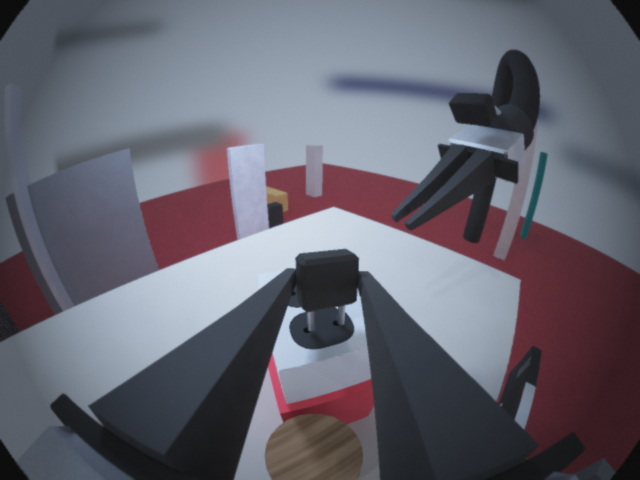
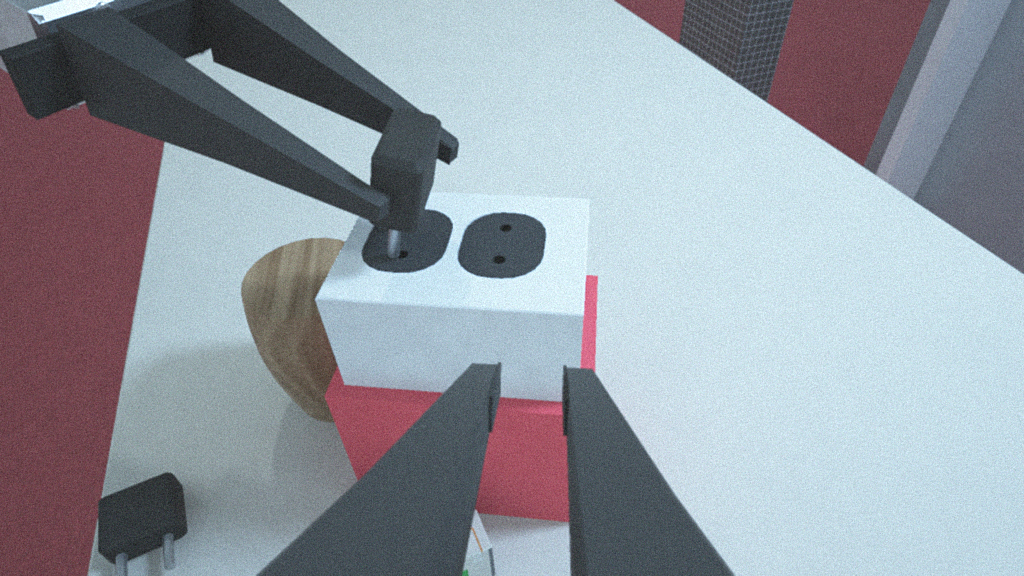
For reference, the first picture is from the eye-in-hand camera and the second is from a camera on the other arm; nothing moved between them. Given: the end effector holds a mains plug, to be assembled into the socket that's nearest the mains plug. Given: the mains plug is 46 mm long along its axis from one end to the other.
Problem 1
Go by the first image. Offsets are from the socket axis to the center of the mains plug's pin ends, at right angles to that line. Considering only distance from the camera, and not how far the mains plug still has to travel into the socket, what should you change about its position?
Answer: Move it farther from the camera

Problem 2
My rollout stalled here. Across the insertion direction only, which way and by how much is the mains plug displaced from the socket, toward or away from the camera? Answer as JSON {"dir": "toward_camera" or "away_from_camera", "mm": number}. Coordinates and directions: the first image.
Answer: {"dir": "toward_camera", "mm": 1.6}

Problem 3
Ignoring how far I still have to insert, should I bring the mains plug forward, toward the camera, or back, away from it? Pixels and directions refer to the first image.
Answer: I should bring it back.

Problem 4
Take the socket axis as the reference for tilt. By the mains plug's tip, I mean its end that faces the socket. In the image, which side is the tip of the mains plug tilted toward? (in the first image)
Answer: Right

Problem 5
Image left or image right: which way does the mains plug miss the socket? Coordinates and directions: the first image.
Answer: Image right

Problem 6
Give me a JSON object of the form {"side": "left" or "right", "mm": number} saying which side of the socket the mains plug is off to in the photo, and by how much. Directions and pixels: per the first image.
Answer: {"side": "right", "mm": 2.9}

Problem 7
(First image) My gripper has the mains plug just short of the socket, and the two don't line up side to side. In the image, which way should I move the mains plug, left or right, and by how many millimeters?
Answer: Left, 2.9 mm

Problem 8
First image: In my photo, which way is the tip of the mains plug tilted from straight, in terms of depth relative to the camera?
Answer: Toward the camera

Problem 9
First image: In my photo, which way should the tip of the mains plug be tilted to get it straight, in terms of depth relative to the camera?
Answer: Away from the camera

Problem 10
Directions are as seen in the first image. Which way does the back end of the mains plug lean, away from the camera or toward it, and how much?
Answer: Away from the camera, 14.3 degrees.

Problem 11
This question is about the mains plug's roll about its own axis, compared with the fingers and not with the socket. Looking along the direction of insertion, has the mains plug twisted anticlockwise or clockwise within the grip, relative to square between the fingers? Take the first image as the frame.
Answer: anticlockwise

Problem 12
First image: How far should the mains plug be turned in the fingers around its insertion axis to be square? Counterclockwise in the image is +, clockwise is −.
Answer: -23.5°
